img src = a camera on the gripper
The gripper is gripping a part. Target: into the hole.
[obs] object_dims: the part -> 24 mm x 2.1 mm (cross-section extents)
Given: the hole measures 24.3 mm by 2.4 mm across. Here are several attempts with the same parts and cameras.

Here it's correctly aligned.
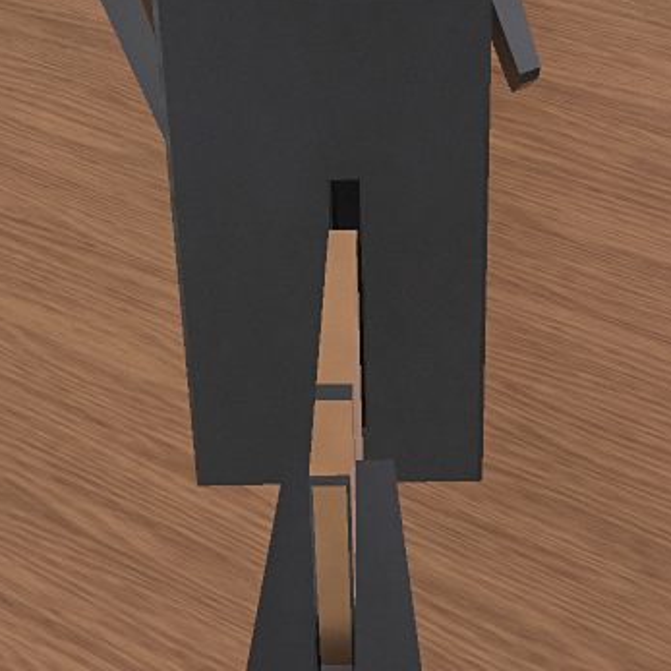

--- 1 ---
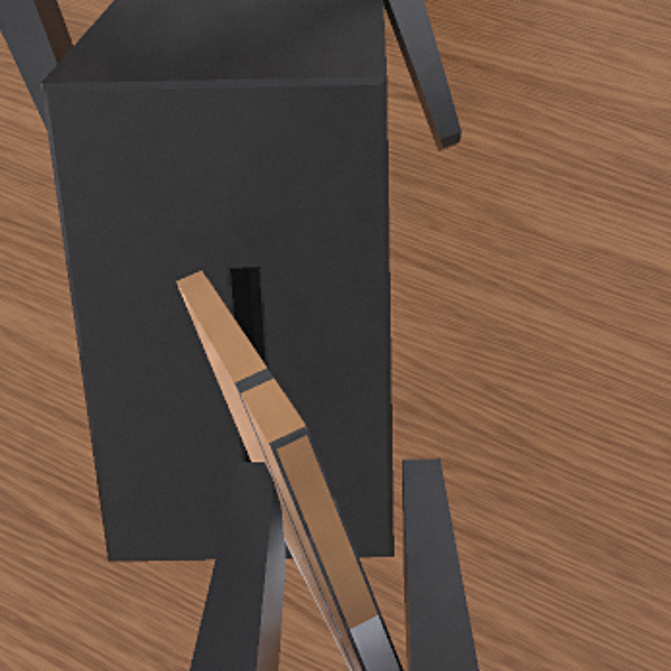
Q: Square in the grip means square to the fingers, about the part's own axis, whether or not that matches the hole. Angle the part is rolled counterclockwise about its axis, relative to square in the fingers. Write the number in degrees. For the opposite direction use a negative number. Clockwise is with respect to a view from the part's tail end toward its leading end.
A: 18
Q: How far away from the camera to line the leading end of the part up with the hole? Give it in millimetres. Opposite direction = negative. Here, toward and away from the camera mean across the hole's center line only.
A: 3
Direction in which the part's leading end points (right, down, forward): [-0.31, -0.20, 0.93]

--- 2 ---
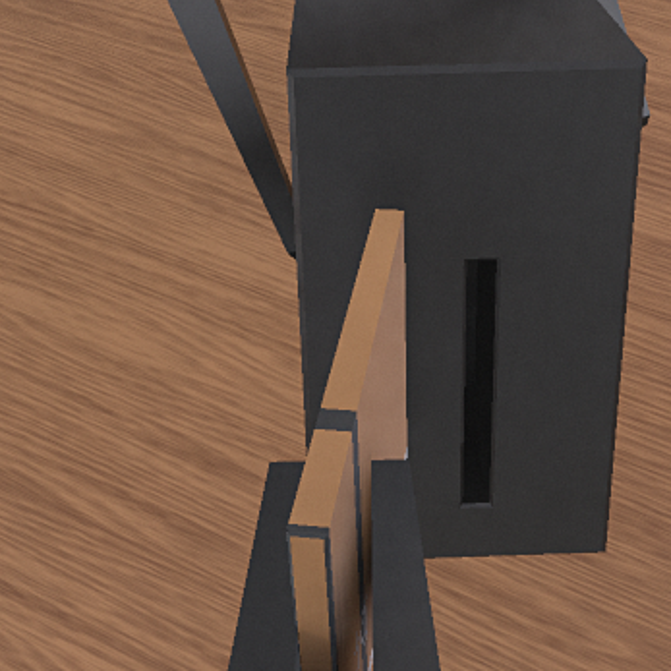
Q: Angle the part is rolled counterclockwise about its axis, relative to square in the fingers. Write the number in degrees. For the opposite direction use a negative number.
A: 0
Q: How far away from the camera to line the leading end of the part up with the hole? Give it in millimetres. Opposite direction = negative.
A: 8
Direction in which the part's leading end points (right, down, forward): [0.14, -0.51, 0.85]
